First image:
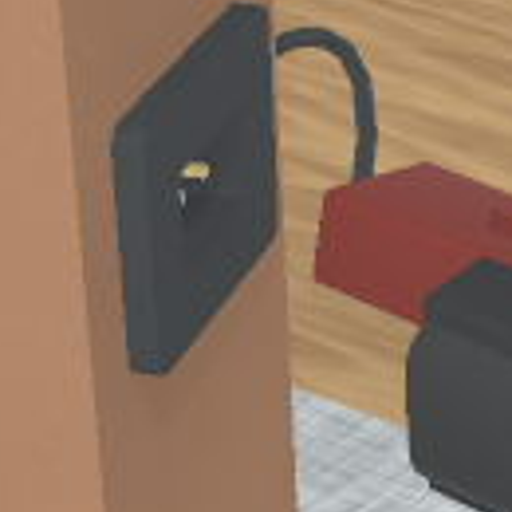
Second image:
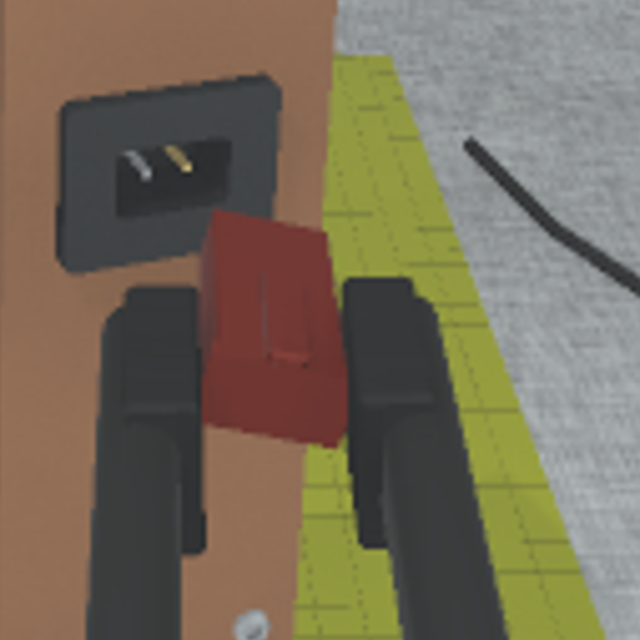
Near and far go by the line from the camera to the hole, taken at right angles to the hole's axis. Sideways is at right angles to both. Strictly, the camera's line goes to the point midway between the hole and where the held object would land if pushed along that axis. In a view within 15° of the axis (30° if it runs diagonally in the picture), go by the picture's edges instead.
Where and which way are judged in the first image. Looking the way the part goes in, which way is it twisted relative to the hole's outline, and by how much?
Clockwise, 10.3°
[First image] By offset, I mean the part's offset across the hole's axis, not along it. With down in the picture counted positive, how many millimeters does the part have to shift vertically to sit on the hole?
-0.9 mm
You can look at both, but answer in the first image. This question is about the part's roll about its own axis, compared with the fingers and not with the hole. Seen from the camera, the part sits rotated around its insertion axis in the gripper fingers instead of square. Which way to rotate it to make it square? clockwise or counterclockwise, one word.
counterclockwise
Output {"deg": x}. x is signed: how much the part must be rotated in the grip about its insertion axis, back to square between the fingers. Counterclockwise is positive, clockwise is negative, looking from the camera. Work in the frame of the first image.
{"deg": 15.2}
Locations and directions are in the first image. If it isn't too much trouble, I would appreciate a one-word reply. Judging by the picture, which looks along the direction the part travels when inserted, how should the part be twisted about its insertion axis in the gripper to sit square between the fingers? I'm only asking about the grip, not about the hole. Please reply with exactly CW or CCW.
CCW
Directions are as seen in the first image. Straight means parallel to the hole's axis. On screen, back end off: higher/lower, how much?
Lower, 12.7°
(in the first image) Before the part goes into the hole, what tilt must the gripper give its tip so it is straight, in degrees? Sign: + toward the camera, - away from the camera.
+17.8°
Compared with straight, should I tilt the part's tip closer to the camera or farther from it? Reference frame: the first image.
Closer to the camera.
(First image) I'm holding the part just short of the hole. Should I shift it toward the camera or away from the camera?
I should shift it toward the camera.
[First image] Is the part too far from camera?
Yes
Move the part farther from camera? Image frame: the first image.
No
